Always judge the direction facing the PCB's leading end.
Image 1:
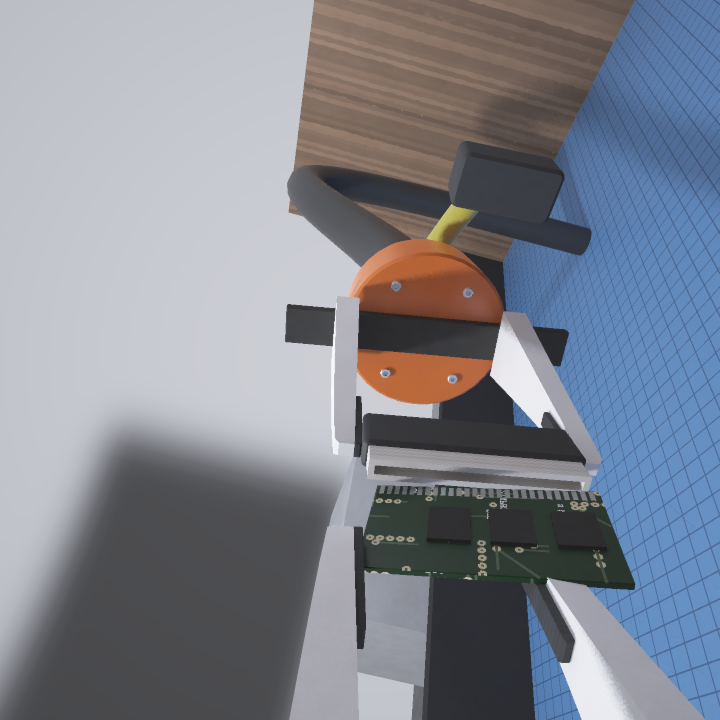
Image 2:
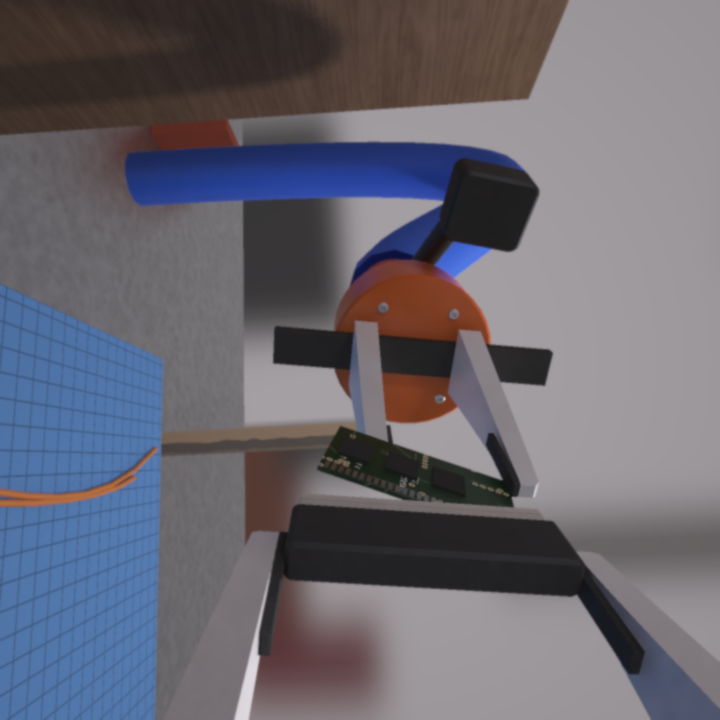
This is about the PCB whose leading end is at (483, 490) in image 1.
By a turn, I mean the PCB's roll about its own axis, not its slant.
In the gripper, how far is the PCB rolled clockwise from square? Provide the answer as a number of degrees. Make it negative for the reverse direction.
11
